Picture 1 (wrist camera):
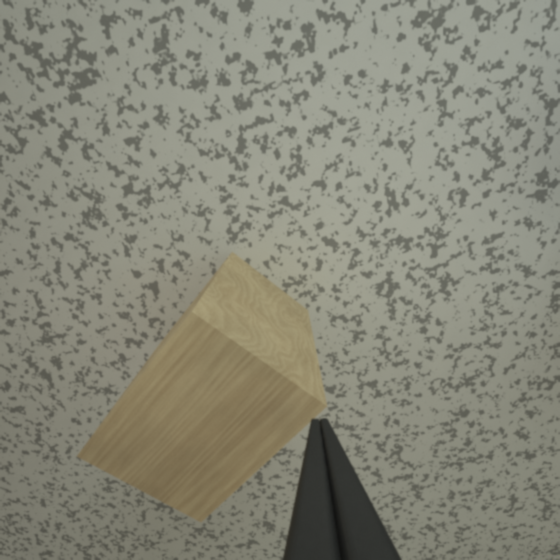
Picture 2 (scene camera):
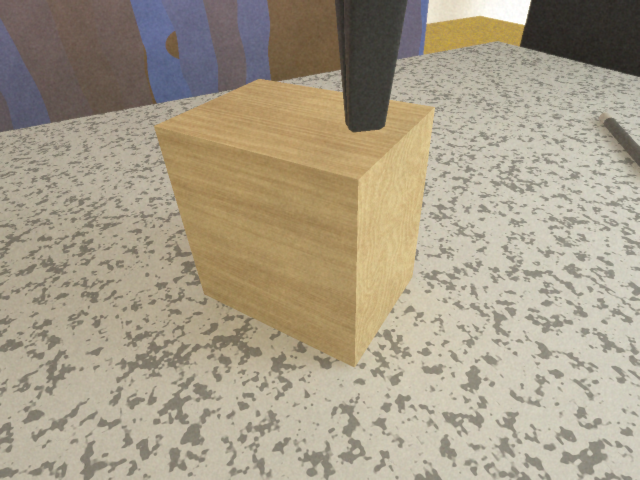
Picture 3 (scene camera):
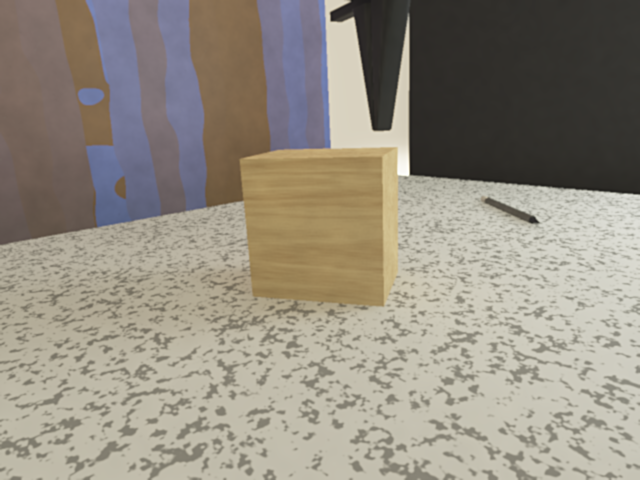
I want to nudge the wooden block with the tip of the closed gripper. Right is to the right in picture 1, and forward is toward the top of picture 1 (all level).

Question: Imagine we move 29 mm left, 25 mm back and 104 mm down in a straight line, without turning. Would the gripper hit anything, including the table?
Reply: Yes.
